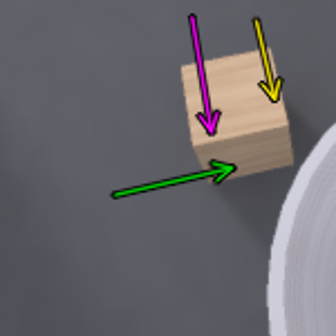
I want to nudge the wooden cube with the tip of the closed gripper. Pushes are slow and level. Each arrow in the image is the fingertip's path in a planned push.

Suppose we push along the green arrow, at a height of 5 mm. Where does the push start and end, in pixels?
From (114, 195) to (232, 168)

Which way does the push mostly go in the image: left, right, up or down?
right

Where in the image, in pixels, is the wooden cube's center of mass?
(239, 116)

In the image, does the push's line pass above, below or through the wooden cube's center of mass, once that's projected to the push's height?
Below it

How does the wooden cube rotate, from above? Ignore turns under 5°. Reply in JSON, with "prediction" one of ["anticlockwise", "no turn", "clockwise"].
{"prediction": "anticlockwise"}
